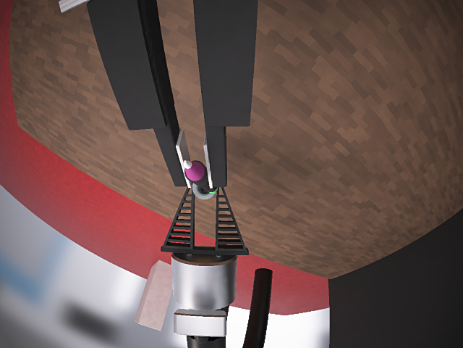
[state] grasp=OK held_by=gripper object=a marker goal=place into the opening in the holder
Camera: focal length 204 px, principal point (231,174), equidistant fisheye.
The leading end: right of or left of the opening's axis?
Right

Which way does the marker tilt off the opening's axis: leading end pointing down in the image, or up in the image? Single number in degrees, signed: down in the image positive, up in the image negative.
3.1

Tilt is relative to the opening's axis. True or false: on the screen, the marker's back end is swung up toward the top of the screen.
True

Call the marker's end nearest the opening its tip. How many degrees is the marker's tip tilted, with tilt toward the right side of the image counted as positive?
3.0°

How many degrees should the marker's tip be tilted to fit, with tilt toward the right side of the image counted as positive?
-3.0°
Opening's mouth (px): (204,187)
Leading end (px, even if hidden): (212,187)
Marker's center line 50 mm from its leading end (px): (206,181)
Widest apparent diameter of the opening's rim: 14 px
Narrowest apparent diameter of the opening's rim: 14 px
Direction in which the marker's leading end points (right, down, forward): [0.00, 0.15, 0.99]
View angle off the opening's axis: 4.9 deg

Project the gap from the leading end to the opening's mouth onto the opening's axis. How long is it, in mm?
Unclear when looking along the axis: probably 0 to 6 mm. A look from the side would help.
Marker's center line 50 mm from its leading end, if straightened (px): (209,185)
